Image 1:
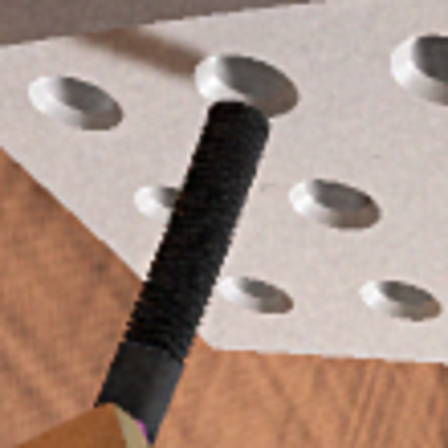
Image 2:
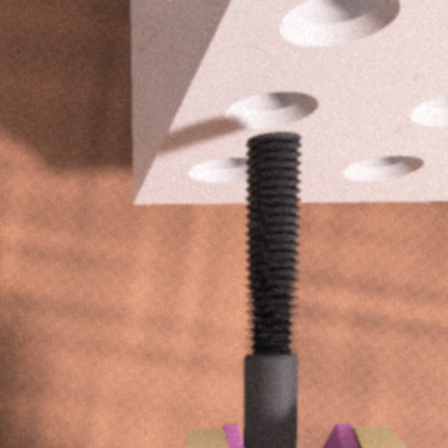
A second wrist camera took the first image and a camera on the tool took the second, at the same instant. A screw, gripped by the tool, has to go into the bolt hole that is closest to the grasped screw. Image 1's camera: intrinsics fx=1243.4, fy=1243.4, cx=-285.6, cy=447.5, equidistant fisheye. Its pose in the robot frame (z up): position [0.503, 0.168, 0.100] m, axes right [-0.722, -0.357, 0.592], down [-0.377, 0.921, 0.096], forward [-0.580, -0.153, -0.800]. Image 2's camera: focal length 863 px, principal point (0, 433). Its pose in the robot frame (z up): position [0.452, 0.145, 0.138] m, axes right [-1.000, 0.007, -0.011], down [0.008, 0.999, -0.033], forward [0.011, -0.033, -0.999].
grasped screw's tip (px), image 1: (241, 116)
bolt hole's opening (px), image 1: (246, 87)
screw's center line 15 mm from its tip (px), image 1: (186, 265)
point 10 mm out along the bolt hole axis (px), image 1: (223, 182)
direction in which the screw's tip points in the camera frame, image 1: [0.42, -0.91, 0.05]
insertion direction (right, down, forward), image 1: [0.36, -0.92, 0.15]
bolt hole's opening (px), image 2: (271, 110)
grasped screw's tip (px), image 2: (273, 138)
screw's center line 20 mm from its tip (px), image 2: (271, 323)
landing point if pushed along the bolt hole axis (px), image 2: (273, 110)
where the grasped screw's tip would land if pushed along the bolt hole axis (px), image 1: (248, 88)
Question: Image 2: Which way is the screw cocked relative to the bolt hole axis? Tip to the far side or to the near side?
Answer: near side
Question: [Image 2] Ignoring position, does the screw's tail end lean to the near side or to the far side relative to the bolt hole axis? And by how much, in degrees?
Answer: 7° to the far side
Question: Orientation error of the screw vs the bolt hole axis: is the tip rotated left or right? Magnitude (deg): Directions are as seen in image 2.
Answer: 2° right
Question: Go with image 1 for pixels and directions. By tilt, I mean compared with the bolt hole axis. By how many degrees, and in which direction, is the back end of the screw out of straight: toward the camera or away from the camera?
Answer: 4°, away from the camera
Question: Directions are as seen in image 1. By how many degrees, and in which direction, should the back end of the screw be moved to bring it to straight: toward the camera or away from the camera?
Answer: 4°, toward the camera
